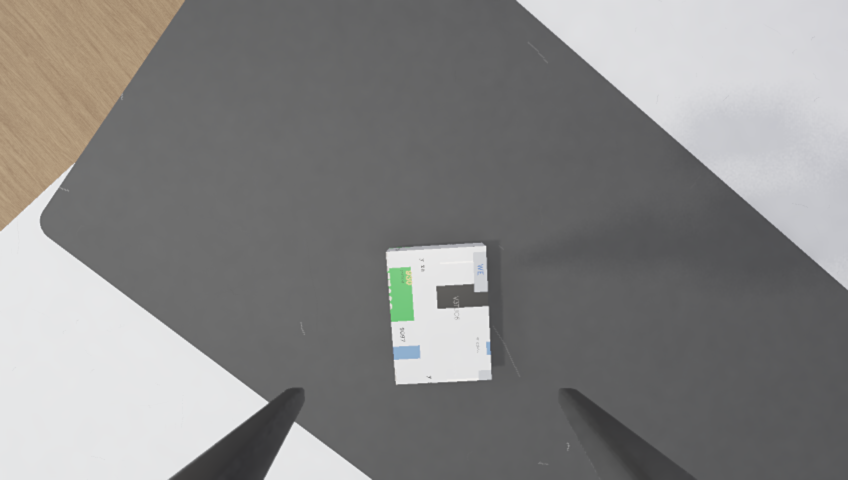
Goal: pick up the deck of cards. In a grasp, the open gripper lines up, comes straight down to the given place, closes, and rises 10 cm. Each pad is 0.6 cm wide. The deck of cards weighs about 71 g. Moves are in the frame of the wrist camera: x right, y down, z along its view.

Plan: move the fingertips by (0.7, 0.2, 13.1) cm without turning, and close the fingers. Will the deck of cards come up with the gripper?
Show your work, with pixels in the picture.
Open fingertips: (383, 311) and (494, 310)
Their height above the table: 1.0 cm
Way in: clear.
The fingers overlap it by 0.7 cm from their tips.
Width at the pads: 6.0 cm
Once gripped, the pads press on it head-on.
Weight: about 71 g
Center of mass: (439, 312), 0.2 cm horizontally from the middle of where it's gripped
The pads can hold that.
Answer: Yes.

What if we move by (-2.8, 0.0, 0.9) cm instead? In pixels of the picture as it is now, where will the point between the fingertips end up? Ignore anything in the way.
(338, 383)

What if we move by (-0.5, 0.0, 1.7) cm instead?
(415, 373)

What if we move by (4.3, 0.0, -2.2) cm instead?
(630, 438)

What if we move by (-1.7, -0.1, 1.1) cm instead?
(376, 376)

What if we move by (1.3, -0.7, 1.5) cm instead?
(468, 354)

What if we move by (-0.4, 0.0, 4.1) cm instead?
(419, 350)

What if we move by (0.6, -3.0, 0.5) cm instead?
(449, 287)

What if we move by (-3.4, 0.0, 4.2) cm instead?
(344, 350)
